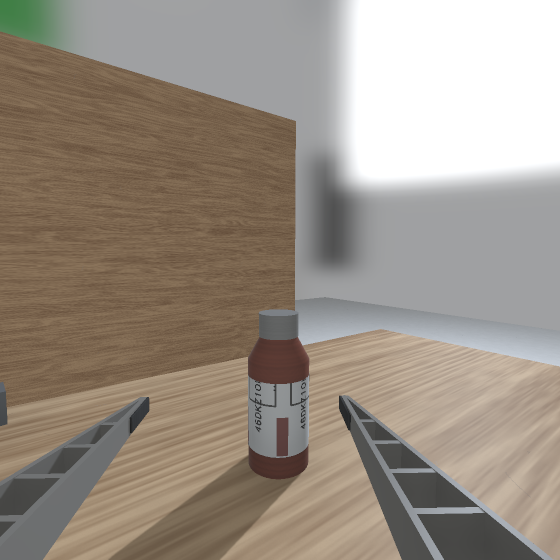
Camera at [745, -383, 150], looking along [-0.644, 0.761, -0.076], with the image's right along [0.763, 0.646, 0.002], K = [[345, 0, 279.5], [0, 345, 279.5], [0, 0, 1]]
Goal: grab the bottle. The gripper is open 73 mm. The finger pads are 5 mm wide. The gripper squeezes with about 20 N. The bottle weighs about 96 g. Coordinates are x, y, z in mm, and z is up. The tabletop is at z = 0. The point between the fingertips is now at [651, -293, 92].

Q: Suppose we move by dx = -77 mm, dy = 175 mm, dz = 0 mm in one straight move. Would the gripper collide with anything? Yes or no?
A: Yes

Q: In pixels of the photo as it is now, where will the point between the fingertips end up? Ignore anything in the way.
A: [324, 316]
